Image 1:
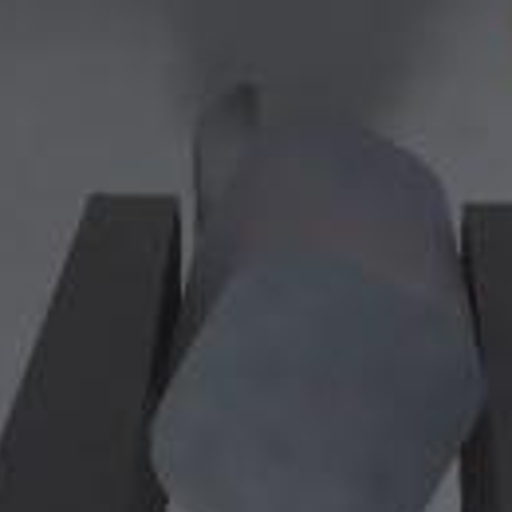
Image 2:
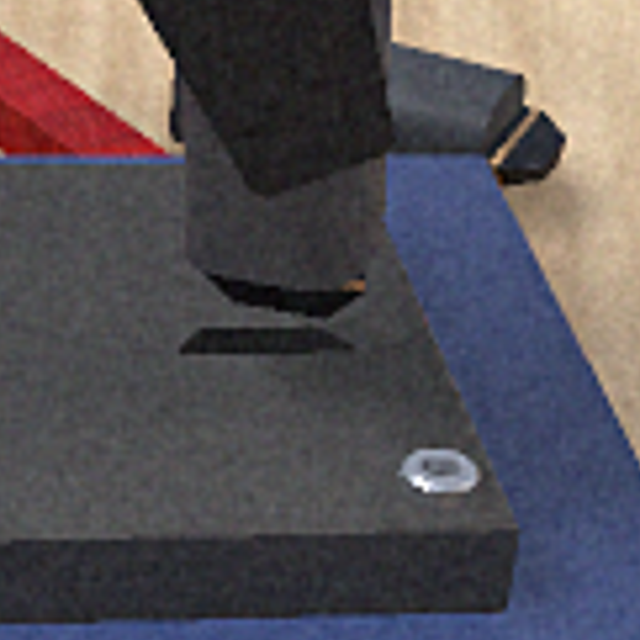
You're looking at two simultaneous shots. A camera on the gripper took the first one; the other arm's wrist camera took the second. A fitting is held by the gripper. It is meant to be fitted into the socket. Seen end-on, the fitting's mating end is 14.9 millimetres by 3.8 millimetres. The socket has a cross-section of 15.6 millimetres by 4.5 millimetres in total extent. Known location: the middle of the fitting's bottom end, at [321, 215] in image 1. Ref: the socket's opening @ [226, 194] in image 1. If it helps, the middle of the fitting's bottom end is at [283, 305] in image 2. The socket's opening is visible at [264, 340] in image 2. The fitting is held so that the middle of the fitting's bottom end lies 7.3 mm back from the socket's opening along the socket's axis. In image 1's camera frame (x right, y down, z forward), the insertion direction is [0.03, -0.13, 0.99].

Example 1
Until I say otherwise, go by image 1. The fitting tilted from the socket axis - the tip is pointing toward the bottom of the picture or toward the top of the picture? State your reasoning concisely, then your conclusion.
Tip at [321, 215]
30 mm back along its center line: [317, 352]
If it were straight, that would be at [309, 305]
The difference has a component of 47.6 px toward the bottom of the picture
At about 18.65 px/mm, that's 47.6 / 18.65 = 2.6 mm
Its back end leans asin(2.6 / 30) = 5° that way, so its tip points toward the top of the picture
Final answer: up

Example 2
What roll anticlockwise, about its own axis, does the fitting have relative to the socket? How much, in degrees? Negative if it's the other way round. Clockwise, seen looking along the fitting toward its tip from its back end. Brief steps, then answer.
Across its tip, its midline runs from [306, 207] to [335, 222]
Matched to the socket, that would run from [304, 215] to [337, 214]
So it's rolled about 29° clockwise
Final answer: -29

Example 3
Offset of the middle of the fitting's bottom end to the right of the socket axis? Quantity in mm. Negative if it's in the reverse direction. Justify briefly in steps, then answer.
Tip at [321, 215], socket at [226, 194]
Gap along the axis ≈ 7.3 mm
Pushed straight in, it lands at [323, 198]
Its miss has a component of 96.7 px to the right
Scale that way ≈ 14.46 px/mm
Offset = 96.7 / 14.46 = 6.7 mm
Final answer: 6.7
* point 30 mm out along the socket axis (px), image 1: [193, 273]
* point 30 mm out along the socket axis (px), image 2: [298, 19]
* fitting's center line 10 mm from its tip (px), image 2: [284, 199]
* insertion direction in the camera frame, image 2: [-0.08, 0.85, 0.53]
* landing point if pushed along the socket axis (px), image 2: [274, 380]

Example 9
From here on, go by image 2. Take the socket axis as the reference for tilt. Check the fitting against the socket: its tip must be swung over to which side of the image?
Left
